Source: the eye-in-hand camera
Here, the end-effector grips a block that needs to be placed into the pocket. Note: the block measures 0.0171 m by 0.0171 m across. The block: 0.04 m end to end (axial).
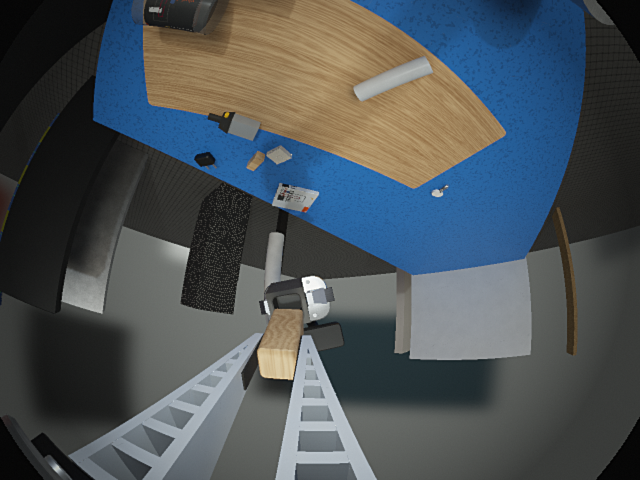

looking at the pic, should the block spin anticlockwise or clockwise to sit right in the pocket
anticlockwise
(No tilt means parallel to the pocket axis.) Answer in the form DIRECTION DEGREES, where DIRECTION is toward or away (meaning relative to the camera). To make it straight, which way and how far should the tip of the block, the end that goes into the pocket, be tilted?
away 7.9
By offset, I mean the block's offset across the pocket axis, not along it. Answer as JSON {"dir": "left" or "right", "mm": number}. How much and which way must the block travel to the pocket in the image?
{"dir": "left", "mm": 1.1}
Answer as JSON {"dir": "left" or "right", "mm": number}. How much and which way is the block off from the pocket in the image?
{"dir": "right", "mm": 1.1}
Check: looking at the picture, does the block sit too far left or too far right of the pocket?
Too far right
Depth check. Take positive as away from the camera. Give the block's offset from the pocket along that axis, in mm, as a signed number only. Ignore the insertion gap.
+1.3
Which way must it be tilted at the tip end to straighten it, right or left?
left
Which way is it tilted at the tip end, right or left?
right
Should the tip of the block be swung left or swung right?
It should be swung left.
